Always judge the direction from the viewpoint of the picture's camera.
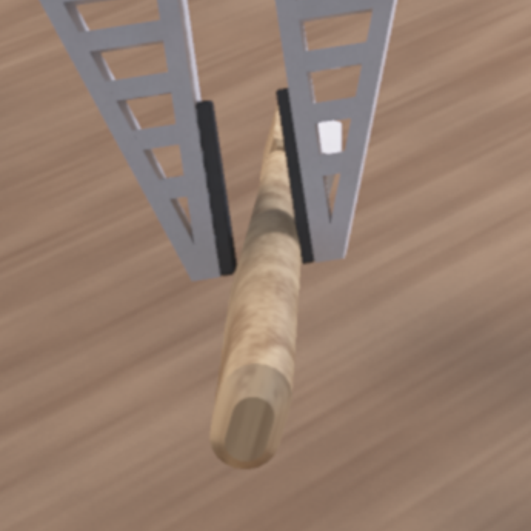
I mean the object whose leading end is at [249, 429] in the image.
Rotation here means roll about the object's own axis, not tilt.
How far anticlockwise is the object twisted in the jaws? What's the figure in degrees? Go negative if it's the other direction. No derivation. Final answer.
-24
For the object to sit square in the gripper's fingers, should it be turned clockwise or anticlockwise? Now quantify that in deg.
24° anticlockwise
